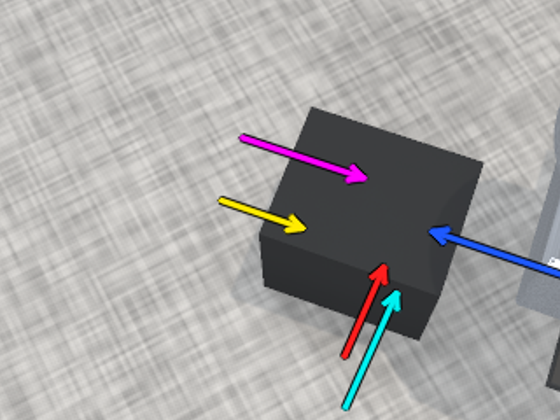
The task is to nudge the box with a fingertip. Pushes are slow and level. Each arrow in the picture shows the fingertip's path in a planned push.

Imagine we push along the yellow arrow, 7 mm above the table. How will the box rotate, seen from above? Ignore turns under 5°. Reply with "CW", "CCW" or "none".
none
